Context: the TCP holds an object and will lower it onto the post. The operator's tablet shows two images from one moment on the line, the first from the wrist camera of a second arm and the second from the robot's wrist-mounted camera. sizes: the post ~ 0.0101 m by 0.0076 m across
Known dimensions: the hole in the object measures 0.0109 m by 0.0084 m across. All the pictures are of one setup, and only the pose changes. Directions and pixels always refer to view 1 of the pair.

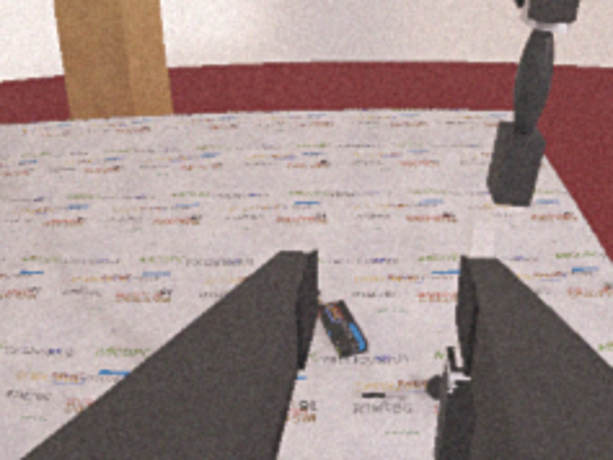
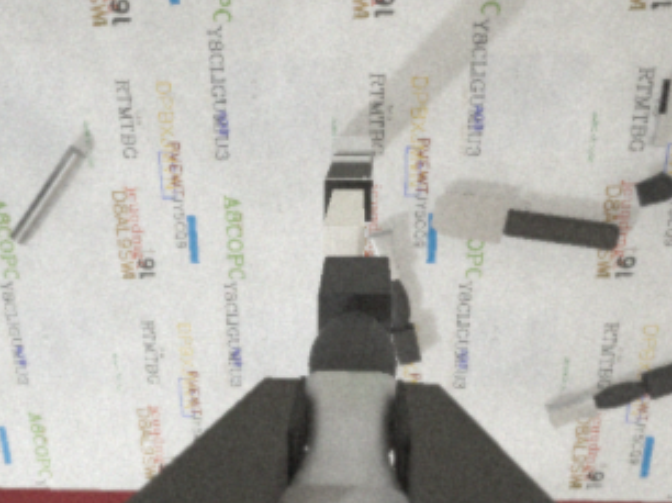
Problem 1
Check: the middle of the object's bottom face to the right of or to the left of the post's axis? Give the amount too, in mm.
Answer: 7.6 mm right

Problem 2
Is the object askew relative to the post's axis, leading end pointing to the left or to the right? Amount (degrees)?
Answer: 6° left

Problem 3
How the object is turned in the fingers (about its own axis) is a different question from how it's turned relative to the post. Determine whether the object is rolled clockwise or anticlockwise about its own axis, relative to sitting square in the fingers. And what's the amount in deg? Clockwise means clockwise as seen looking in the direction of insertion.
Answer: 1° anticlockwise

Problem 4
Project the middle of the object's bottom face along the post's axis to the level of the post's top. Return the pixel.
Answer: (505, 209)

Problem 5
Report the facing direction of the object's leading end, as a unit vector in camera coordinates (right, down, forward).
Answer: [-0.09, 0.85, 0.51]

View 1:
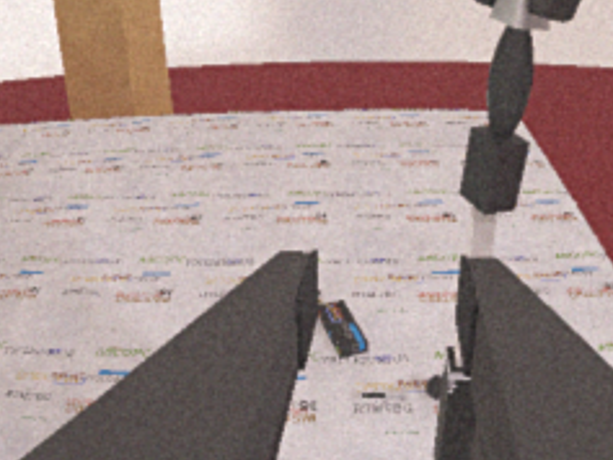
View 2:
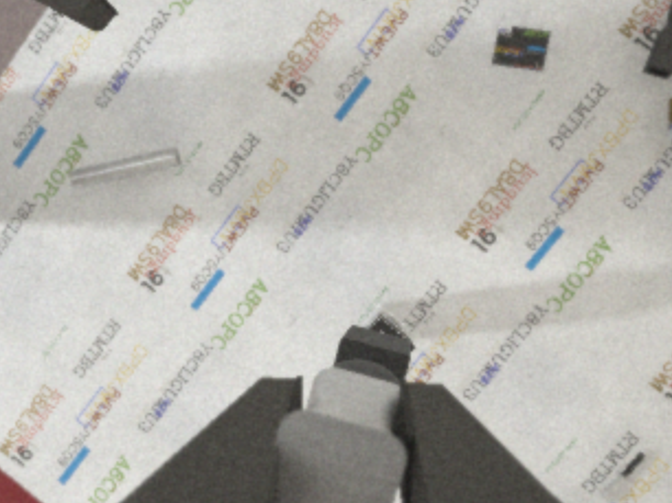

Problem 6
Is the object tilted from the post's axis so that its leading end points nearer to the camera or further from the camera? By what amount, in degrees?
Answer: 2° nearer

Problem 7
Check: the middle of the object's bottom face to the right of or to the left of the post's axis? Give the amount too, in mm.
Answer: 0.9 mm right

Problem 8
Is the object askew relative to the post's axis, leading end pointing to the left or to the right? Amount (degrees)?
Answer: 5° left

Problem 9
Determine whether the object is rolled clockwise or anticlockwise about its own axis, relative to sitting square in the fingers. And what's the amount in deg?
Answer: 13° clockwise

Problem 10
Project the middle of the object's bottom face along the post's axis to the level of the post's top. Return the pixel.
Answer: (484, 221)

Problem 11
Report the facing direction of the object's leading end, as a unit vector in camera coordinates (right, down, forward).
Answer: [-0.08, 0.87, 0.49]

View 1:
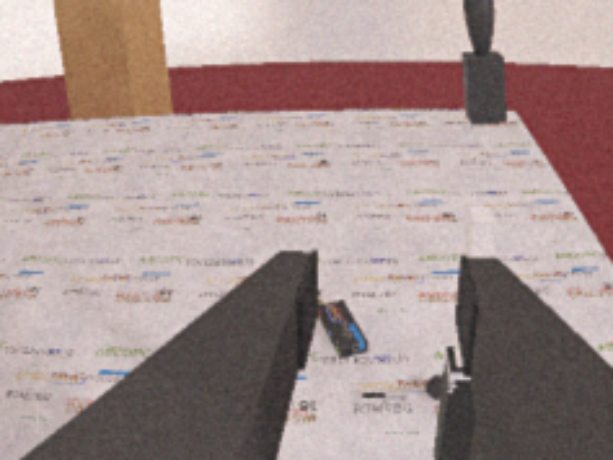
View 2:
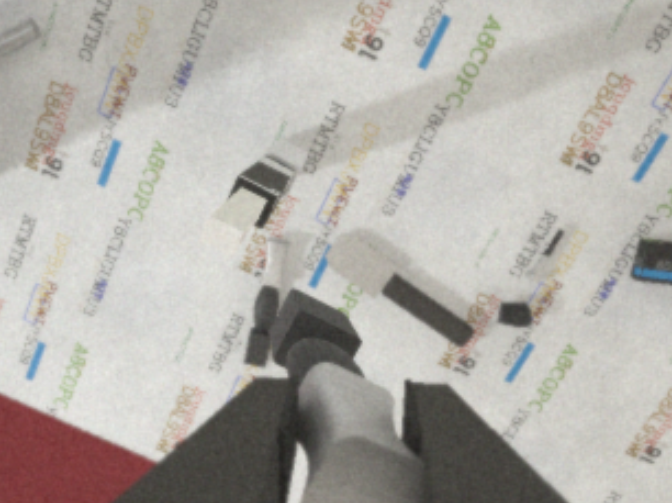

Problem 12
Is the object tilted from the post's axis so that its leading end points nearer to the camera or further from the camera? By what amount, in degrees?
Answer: 4° nearer

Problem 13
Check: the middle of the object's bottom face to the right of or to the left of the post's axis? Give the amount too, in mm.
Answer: 2.1 mm left

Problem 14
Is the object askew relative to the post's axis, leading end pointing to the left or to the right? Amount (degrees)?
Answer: 7° right

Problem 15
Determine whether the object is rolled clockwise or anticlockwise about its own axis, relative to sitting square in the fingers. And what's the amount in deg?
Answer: 27° clockwise

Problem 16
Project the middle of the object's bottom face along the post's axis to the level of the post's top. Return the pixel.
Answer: (480, 175)

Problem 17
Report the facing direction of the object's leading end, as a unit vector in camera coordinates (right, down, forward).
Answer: [0.12, 0.90, 0.42]

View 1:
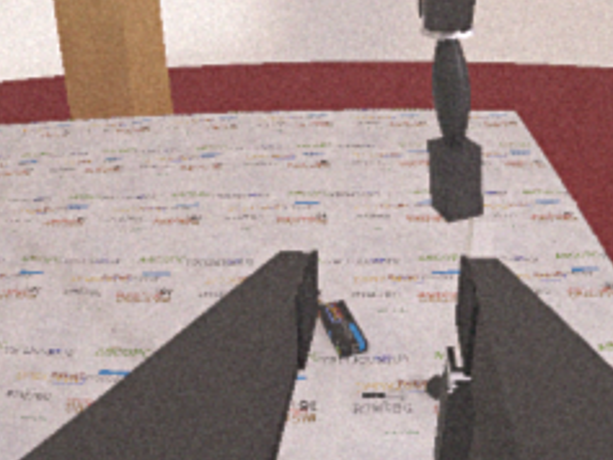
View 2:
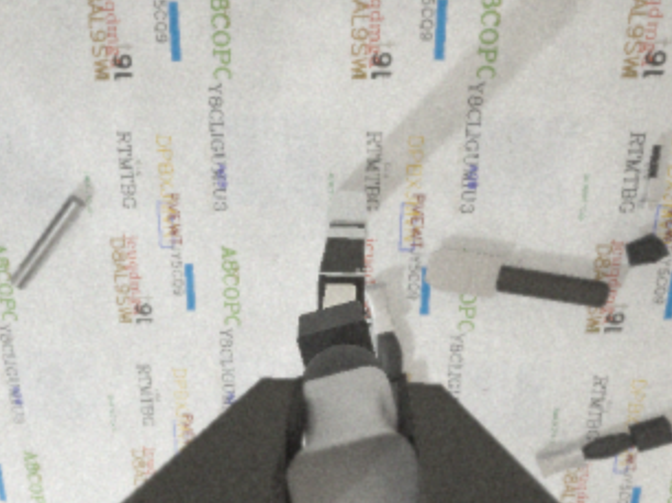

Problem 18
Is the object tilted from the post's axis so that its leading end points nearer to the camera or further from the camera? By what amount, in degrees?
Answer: 3° nearer

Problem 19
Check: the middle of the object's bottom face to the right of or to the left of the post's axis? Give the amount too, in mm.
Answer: 9.0 mm left

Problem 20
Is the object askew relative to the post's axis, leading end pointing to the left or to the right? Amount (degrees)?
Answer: 6° right

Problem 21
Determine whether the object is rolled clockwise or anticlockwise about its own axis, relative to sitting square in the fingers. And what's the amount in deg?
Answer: 16° anticlockwise

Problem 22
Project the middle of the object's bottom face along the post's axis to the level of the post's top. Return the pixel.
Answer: (456, 214)

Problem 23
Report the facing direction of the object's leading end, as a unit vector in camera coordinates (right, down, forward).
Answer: [0.10, 0.89, 0.44]
